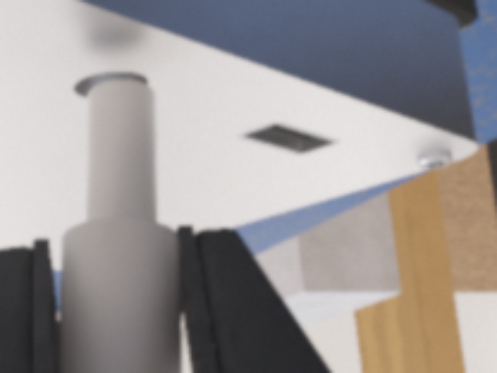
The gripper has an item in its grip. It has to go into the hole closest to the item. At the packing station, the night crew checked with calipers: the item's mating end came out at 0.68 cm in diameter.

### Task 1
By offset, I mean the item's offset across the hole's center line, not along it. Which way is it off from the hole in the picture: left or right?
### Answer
Right

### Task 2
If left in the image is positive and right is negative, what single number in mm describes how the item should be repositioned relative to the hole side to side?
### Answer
+1.0 mm

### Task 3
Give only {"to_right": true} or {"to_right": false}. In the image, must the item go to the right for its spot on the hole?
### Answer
{"to_right": false}

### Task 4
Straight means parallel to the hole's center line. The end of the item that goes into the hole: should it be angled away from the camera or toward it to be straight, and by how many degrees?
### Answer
Toward the camera, 7°

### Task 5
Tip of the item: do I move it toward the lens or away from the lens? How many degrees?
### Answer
Toward the lens, 7°

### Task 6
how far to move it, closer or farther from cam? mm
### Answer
farther, 4.4 mm

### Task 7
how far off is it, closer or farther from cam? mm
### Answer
closer, 4.4 mm

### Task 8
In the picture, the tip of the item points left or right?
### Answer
right
